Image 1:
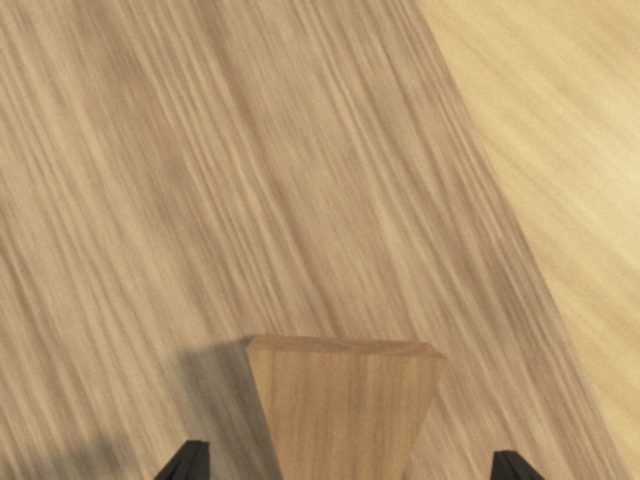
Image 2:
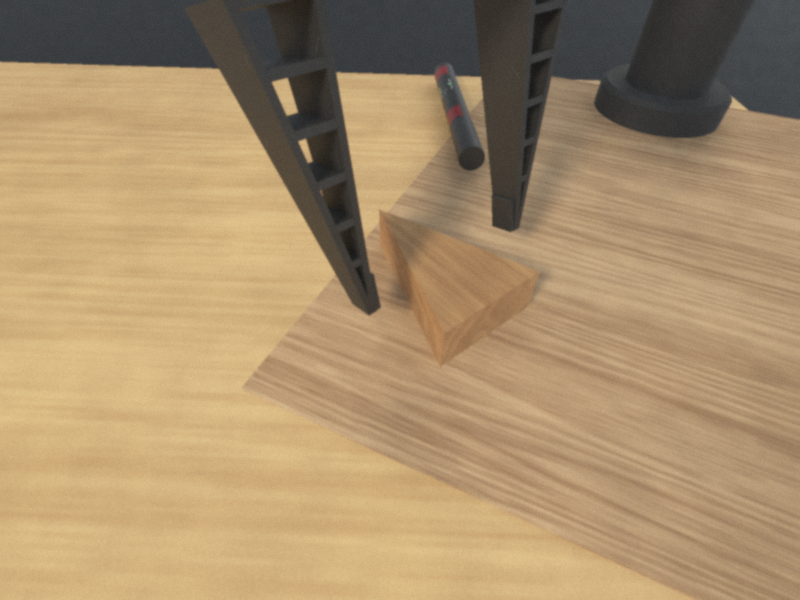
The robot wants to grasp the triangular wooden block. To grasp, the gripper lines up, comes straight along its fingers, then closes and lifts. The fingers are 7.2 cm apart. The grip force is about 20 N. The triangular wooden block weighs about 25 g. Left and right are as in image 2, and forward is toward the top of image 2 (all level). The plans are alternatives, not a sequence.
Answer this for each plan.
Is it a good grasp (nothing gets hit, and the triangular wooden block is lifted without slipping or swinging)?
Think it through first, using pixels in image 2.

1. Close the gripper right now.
Open fingertips: (373, 302) and (501, 229)
Their height above the table: 2.2 cm
Way in: clear.
The fingers overlap it by 0.1 cm from their tips.
They meet a corner or a slope.
That's too steep for friction to hold.
Answer: No.

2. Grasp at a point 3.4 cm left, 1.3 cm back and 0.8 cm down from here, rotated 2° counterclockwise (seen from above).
Open fingertips: (282, 345) and (423, 260)
Their height above the table: 1.3 cm
Way in: a finger hits the triangular wooden block at (416, 237).
Answer: No.

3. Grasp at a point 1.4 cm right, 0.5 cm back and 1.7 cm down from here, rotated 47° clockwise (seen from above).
Open fingertips: (391, 292) and (557, 309)
Their height above the table: 0.4 cm
Way in: clear.
The fingers overlap it by 1.9 cm from their tips.
Width at the pads: 5.6 cm
Once gripped, the pads press on it about 10° from head-on.
Weight: about 25 g
Center of mass: (448, 283)
The pads can hold that.
Answer: Yes.

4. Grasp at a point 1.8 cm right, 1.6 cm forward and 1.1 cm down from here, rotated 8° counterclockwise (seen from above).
Open fingertips: (426, 299) and (520, 223)
Their height above the table: 1.1 cm
Way in: a finger hits the triangular wooden block at (413, 272).
Answer: No.
